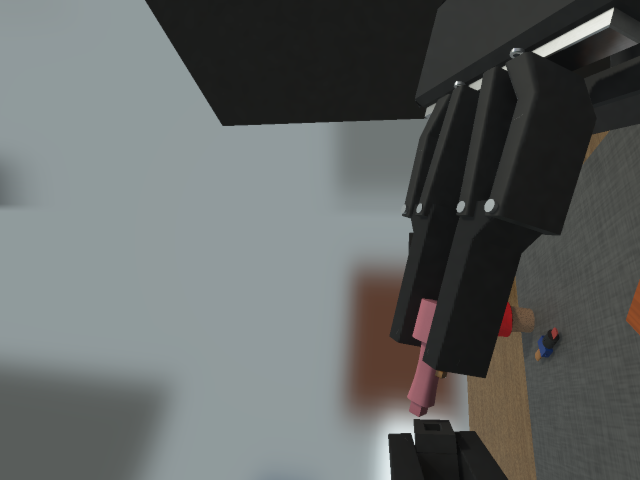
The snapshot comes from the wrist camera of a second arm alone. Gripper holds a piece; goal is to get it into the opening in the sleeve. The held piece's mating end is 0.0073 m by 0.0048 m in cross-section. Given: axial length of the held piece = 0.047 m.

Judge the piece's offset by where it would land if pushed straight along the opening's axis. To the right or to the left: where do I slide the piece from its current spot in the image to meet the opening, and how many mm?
To the right, 5.6 mm

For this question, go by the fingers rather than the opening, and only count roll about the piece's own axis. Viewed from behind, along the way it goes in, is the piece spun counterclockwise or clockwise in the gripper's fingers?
counterclockwise

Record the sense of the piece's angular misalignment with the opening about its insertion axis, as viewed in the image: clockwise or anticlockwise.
clockwise

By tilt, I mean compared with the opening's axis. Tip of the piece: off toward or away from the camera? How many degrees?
Away, 5.3°

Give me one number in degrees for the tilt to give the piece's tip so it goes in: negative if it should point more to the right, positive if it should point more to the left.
-18.3°

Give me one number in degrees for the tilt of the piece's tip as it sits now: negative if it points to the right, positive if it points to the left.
+18.3°

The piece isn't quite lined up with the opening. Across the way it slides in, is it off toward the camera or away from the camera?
away

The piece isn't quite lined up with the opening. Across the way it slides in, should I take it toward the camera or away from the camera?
toward
